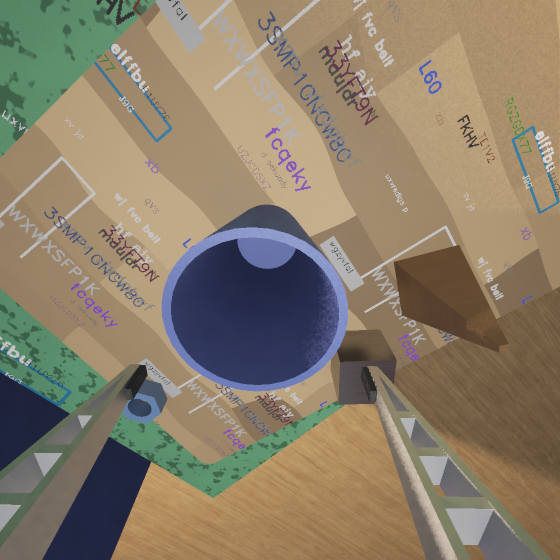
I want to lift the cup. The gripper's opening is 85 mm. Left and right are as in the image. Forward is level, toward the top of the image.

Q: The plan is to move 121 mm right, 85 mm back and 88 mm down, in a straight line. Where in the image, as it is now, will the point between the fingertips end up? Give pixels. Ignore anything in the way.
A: (423, 384)

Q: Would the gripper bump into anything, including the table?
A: Yes
